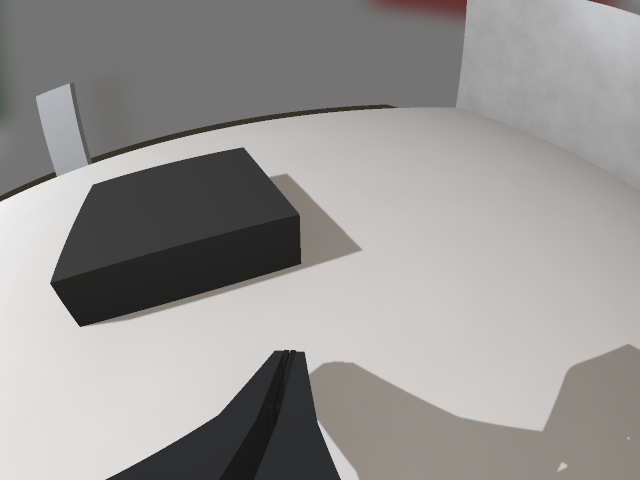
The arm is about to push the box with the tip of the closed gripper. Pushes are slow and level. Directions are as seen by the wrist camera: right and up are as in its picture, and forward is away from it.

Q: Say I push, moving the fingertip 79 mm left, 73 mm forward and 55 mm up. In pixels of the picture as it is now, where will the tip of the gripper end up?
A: (176, 223)

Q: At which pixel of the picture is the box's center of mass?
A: (171, 216)

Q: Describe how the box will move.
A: It slides along with almost no turn.
